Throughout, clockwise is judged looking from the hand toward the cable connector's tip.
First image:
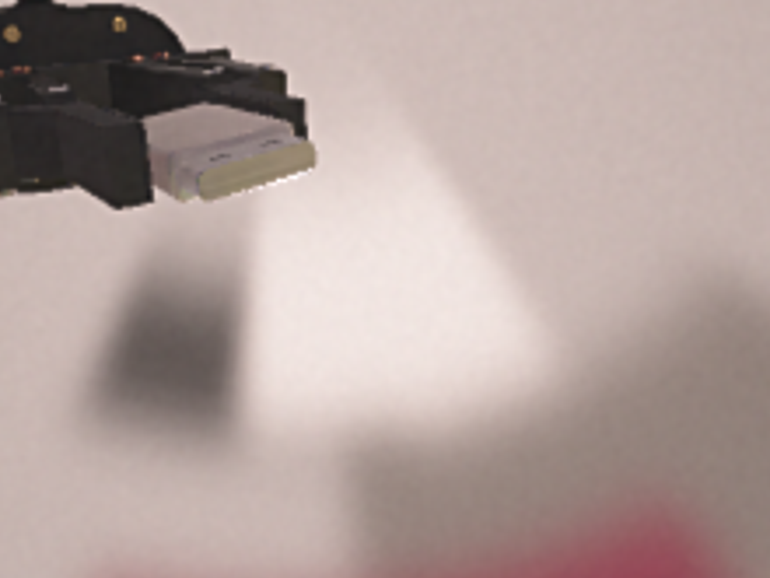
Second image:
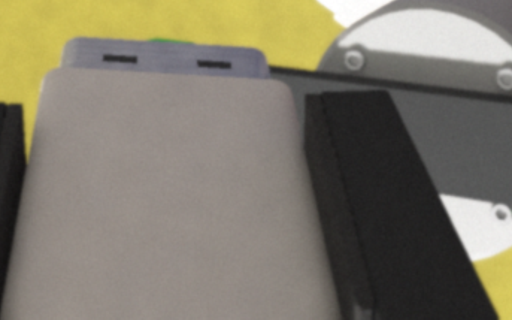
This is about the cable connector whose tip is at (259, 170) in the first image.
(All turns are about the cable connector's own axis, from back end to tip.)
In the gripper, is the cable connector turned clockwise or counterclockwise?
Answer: Clockwise
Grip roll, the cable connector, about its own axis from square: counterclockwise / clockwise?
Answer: Clockwise
